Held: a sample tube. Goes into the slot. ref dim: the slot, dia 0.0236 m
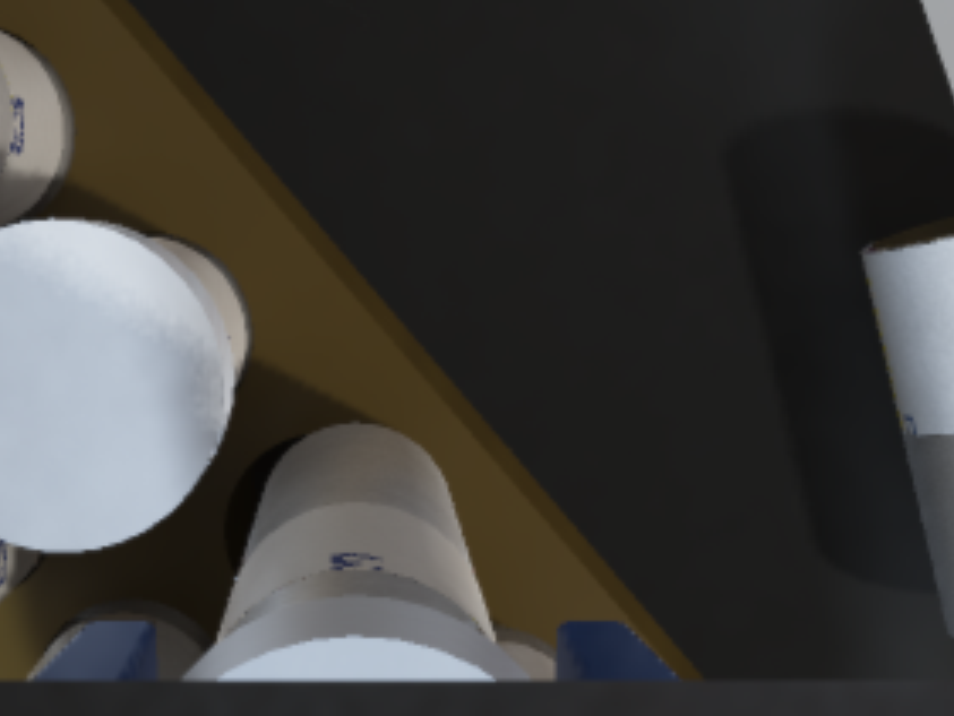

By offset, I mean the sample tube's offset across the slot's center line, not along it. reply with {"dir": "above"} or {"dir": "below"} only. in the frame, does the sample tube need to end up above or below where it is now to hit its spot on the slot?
{"dir": "below"}
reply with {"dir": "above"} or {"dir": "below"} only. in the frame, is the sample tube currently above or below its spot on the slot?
{"dir": "above"}
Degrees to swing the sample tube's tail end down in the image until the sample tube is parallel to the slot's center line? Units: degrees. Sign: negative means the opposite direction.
0
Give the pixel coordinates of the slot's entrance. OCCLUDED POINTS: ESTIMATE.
[323, 532]
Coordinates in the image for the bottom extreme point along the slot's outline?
[324, 629]
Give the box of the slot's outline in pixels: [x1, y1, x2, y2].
[224, 433, 423, 628]
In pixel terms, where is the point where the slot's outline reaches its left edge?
[224, 531]
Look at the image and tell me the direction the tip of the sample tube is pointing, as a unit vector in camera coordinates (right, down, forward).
[0.00, -0.21, 0.98]
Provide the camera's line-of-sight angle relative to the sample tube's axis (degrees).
10
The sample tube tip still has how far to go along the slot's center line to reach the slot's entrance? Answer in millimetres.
Hard to tell when looking along the axis: about 0 to 11 mm. A side view would settle it.
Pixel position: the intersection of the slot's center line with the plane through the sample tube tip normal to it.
[323, 532]
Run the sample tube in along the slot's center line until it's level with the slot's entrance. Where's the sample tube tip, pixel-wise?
[356, 517]
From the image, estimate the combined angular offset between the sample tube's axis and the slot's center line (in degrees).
1
